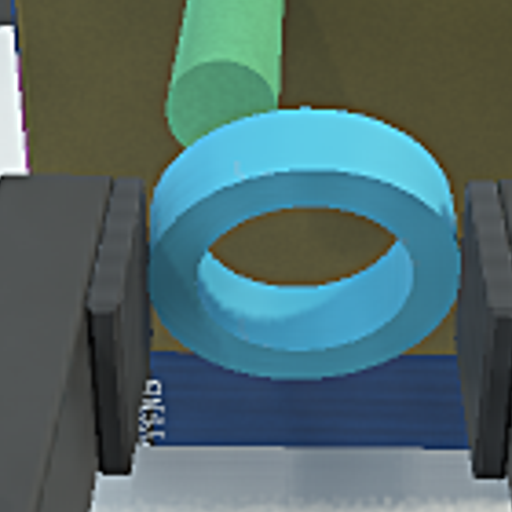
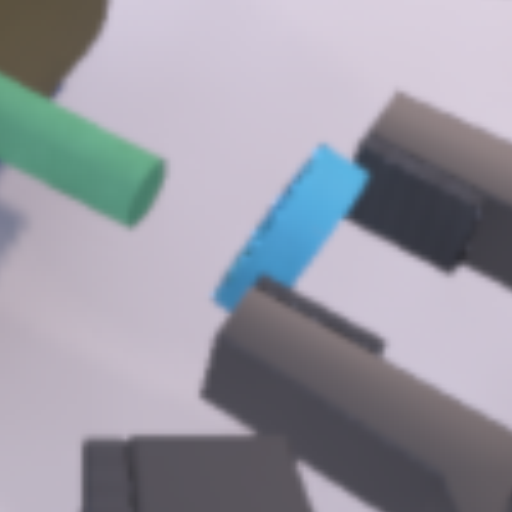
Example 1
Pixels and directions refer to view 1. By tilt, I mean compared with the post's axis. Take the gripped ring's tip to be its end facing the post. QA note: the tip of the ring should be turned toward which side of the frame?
Right
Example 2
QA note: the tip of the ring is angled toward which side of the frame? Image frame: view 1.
Left
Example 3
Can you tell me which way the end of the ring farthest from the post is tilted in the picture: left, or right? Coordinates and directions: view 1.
Right
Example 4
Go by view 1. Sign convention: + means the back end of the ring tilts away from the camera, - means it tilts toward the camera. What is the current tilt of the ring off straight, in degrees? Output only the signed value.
+16.7
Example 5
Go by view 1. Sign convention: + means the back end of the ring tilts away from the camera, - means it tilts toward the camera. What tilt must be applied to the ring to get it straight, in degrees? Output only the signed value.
-16.7
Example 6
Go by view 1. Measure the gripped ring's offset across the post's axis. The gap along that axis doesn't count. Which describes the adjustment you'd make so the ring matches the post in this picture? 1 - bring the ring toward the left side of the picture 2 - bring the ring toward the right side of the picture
1
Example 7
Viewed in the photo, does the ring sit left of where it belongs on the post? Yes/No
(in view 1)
No
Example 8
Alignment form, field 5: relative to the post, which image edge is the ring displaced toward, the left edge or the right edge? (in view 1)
Right edge
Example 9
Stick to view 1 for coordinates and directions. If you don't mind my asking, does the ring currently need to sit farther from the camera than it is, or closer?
closer
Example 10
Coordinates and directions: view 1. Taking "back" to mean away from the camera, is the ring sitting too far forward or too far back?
too far back
